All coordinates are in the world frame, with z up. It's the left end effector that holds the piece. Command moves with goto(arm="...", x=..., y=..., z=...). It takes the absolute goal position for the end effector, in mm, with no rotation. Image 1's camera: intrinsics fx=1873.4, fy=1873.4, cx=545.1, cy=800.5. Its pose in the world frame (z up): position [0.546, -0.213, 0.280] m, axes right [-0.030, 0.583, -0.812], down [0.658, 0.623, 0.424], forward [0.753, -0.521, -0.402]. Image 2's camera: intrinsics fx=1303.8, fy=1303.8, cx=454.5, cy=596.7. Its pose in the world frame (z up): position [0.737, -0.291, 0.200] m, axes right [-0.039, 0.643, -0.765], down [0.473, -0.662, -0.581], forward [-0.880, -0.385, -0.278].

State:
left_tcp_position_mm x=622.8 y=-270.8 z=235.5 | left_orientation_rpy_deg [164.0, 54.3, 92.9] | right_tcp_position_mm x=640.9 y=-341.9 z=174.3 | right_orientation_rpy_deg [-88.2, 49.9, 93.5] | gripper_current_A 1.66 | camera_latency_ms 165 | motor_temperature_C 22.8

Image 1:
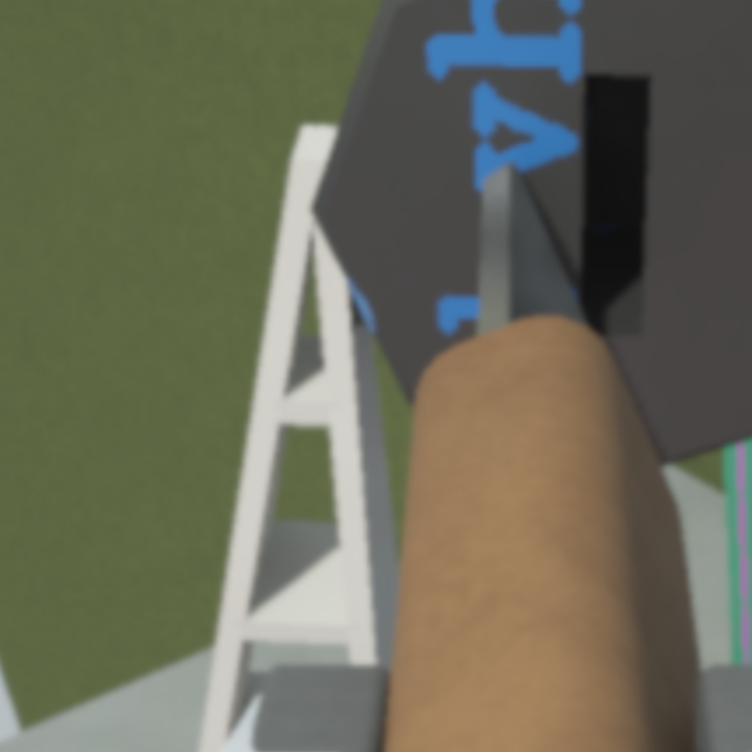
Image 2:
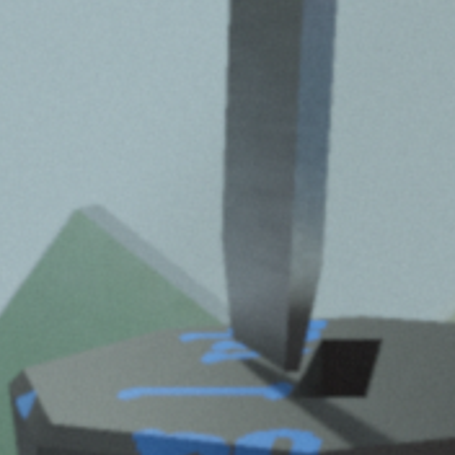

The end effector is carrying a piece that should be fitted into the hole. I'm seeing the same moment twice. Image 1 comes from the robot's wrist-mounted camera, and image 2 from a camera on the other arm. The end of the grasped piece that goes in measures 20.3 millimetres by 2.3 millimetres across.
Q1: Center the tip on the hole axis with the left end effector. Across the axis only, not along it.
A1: goto(arm="left", x=619.9, y=-267.3, z=230.9)
